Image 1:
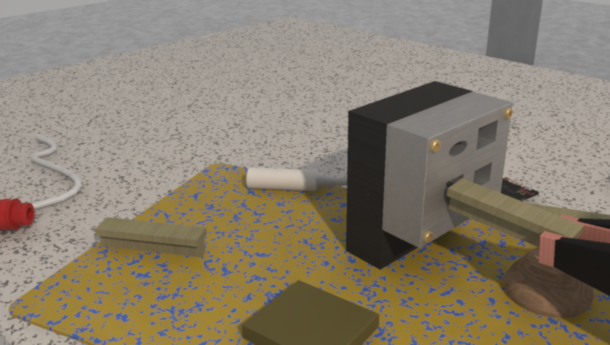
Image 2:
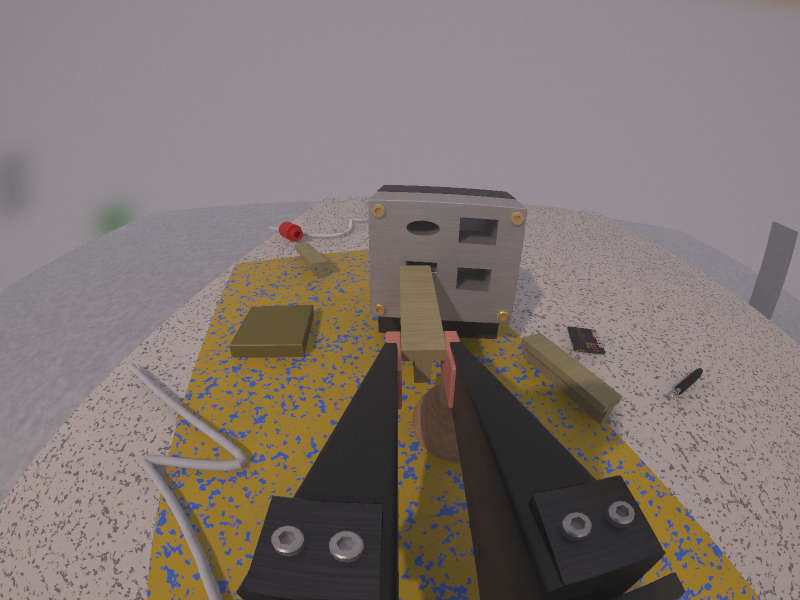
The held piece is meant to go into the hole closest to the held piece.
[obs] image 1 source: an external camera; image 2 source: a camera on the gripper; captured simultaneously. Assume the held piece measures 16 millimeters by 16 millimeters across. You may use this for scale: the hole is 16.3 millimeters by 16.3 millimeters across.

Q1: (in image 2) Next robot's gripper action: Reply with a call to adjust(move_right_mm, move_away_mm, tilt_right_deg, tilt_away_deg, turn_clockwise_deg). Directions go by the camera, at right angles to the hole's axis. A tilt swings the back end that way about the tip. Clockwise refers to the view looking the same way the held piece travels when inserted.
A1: adjust(3.3, -1.0, -6, -3, 1)

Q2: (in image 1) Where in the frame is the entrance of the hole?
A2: (454, 191)

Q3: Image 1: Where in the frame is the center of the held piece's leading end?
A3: (453, 195)

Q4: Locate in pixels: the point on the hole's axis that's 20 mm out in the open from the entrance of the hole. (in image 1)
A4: (483, 203)

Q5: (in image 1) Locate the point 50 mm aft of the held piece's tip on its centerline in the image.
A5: (536, 229)

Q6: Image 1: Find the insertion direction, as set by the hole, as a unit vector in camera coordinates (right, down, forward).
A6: [-0.67, -0.31, 0.67]

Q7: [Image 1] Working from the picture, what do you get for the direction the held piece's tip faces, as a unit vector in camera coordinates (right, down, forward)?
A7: [-0.75, -0.34, 0.57]

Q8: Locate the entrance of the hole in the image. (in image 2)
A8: (421, 276)

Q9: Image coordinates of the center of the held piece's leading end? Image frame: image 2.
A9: (414, 278)

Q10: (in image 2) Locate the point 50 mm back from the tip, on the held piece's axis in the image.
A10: (420, 333)

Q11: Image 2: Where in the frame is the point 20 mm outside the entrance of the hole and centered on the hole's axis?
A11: (419, 292)

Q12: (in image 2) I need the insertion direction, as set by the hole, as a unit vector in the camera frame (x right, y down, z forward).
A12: [0.10, -0.44, 0.89]

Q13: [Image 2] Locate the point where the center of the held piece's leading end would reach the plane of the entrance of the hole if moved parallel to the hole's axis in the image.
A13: (414, 277)

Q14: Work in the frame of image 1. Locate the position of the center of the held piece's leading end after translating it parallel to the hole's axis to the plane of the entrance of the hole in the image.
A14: (450, 194)

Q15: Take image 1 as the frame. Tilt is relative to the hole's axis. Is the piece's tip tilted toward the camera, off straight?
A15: Yes.
